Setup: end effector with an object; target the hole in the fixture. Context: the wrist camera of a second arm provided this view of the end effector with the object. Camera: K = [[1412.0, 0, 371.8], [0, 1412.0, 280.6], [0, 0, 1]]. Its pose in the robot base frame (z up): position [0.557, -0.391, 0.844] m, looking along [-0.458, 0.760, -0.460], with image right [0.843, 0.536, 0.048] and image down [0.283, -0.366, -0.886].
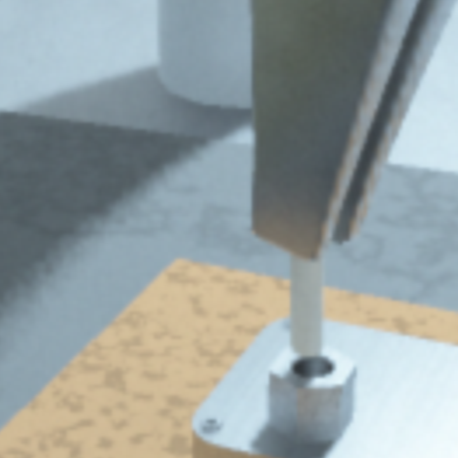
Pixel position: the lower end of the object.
(307, 348)

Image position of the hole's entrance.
(312, 366)

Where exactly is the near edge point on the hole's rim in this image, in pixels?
(312, 377)

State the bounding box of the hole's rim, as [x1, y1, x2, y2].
[291, 355, 333, 377]

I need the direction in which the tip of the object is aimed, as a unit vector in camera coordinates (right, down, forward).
[-0.02, 0.85, 0.53]

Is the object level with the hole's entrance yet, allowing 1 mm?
No

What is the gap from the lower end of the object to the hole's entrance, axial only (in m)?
0.0049 m

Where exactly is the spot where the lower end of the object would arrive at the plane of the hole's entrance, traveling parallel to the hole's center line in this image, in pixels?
(306, 368)

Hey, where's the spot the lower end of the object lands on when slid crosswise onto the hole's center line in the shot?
(313, 346)

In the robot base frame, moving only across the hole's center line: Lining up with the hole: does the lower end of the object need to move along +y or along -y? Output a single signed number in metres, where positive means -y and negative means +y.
-0.0014

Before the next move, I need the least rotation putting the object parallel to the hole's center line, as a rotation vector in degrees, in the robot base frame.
[-4, -1, 0]

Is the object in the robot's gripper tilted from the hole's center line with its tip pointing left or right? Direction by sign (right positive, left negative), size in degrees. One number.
+2

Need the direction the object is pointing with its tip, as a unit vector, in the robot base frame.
[-0.02, 0.08, -1.00]
